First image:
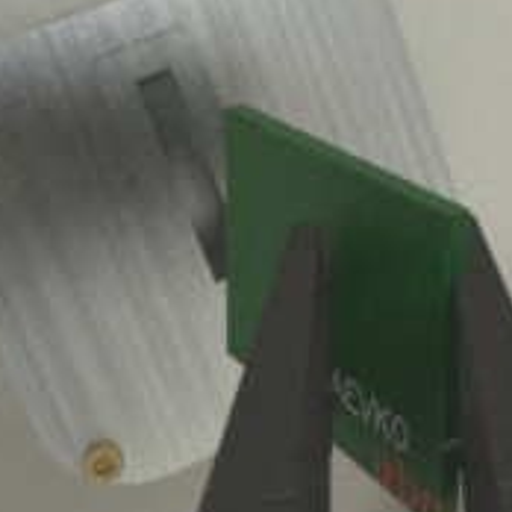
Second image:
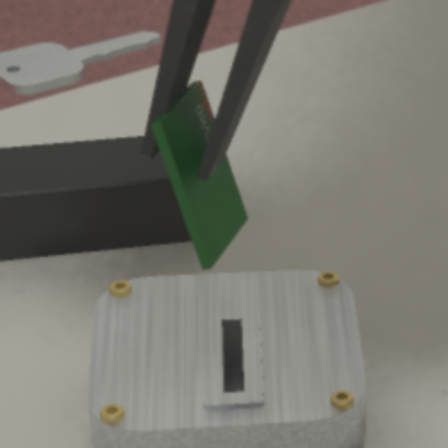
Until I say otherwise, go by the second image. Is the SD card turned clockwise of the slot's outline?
Yes.
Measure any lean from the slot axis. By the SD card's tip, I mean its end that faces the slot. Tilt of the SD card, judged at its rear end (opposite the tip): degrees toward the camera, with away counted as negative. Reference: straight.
-13°
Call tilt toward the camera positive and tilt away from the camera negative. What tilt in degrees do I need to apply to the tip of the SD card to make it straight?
-13°
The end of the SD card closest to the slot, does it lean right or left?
It leans right.
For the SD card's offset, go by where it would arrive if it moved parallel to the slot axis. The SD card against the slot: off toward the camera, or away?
toward the camera
